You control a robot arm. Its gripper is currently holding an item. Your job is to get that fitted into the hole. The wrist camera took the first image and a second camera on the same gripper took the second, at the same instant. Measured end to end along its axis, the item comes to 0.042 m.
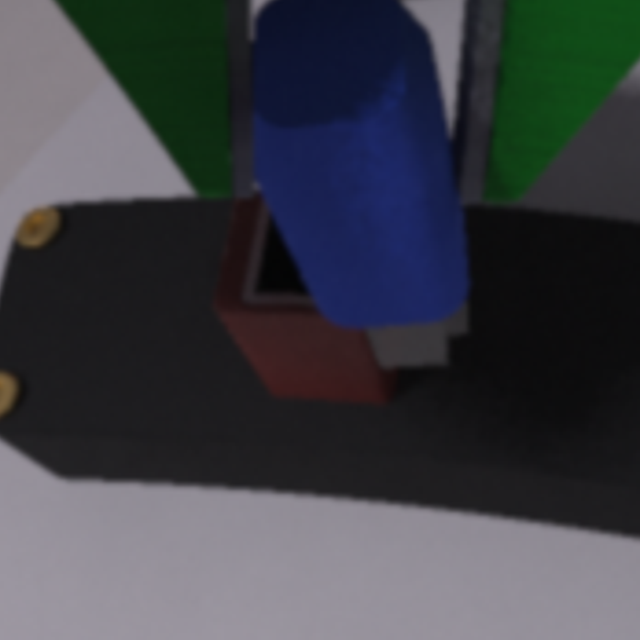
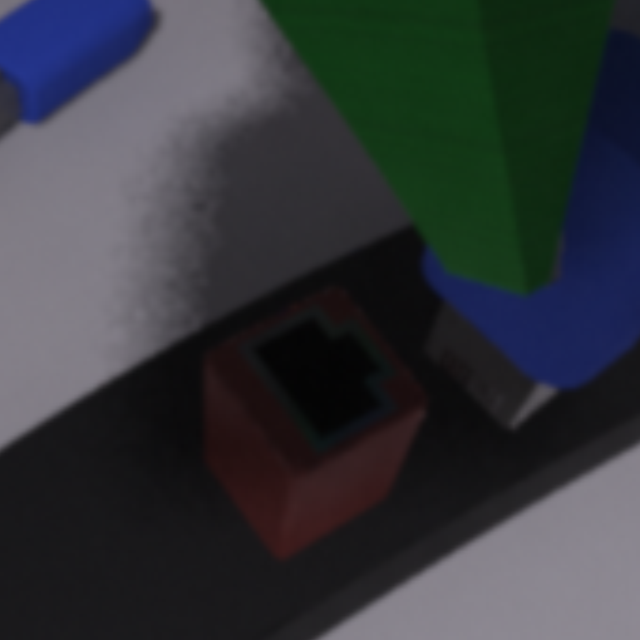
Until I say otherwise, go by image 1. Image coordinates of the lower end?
[411, 316]
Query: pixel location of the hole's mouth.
[295, 247]
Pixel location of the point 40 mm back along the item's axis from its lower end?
[332, 67]
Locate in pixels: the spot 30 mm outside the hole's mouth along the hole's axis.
[211, 81]
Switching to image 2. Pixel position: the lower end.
[488, 371]
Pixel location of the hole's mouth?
[317, 376]
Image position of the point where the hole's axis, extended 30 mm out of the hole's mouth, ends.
[360, 194]
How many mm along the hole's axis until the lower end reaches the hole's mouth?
1.9 mm
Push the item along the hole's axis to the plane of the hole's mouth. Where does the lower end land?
[484, 380]
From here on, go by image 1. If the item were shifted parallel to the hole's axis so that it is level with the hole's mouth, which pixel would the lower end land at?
[414, 324]
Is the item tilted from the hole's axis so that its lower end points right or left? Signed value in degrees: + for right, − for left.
0
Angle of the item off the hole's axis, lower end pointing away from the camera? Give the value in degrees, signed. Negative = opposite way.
0
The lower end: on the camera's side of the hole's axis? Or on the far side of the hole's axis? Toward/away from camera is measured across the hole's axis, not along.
camera's side
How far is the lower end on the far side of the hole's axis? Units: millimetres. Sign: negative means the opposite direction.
-13.9
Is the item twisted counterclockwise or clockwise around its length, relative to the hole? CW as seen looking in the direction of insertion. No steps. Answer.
counterclockwise
